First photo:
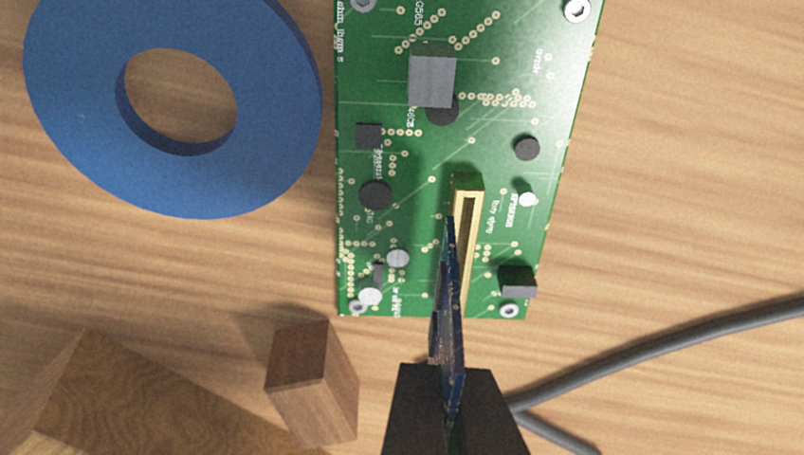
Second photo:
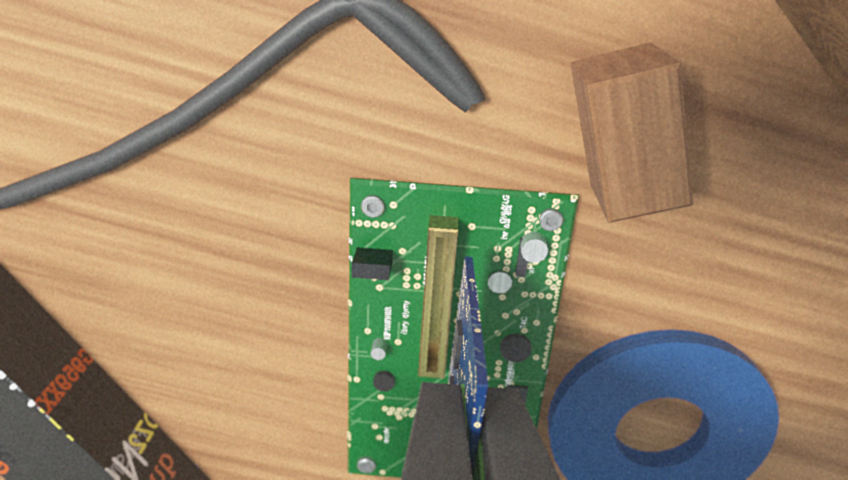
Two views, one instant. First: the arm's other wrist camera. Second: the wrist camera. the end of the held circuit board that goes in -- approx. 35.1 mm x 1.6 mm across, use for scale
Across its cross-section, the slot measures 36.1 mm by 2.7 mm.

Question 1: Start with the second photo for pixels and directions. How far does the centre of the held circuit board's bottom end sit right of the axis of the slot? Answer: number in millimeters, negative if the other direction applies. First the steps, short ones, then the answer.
Leading end at (459, 326), slot at (436, 308)
Gap along the axis ≈ 6.3 mm
Pushed straight in, it lands at (459, 311)
Its miss has a component of 22.6 px right
Scale that way ≈ 4.41 px/mm
Offset = 22.6 / 4.41 = 5.1 mm
=> 5.1

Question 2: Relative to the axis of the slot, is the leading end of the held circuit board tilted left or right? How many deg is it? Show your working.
Leading end at (459, 326)
10 mm back along its center line: (461, 354)
If it were straight, that would be at (458, 354)
The difference has a component of 2.2 px right
At about 4.9 px/mm, that's 2.2 / 4.9 = 0.4 mm
Its tail end leans asin(0.4 / 10) = 2° that way, so its leading end points left
=> left, 2 degrees

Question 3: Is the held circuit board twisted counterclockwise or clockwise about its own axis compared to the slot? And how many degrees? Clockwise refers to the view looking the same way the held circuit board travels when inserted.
clockwise, 2 degrees

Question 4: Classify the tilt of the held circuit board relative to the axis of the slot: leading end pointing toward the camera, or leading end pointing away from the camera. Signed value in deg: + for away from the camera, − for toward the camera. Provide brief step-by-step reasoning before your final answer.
If it were straight, the held circuit board would be seen about 34° from end-on
It's seen about 34° from end-on
Its tail end leans 34 - 34 = 0°
=> 0

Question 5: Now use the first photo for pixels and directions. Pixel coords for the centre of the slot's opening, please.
(460, 261)

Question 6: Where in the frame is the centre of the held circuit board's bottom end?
(440, 278)

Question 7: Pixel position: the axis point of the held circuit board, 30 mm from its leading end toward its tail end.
(443, 388)

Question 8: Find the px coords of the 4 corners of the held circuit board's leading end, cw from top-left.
(446, 214), (454, 215), (434, 332), (427, 332)

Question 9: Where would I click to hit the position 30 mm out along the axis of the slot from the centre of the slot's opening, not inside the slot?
(475, 363)

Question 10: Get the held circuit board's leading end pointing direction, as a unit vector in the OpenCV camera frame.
[0.02, -0.61, 0.79]

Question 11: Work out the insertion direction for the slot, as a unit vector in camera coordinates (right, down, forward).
[-0.02, -0.61, 0.79]

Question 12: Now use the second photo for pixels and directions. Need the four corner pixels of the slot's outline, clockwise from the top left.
(436, 236), (448, 237), (437, 372), (426, 371)

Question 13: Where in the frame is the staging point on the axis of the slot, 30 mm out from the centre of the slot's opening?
(430, 396)

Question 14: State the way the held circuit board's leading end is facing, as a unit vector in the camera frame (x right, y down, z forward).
[0.01, -0.45, 0.89]

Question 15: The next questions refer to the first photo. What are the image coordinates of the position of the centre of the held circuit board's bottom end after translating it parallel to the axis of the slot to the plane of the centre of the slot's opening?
(438, 260)

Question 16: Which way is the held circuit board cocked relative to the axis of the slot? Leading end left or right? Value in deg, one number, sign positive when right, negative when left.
3
